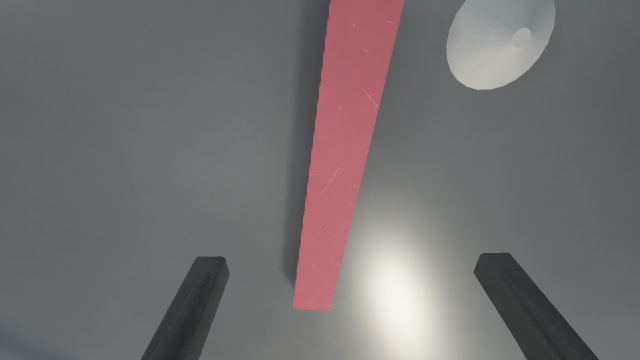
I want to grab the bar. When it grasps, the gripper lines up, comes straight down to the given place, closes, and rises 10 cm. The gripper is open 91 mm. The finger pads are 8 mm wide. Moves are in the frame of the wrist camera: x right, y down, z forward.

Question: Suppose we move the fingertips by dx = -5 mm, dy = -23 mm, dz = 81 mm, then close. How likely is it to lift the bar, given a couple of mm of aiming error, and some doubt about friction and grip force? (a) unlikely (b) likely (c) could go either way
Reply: b
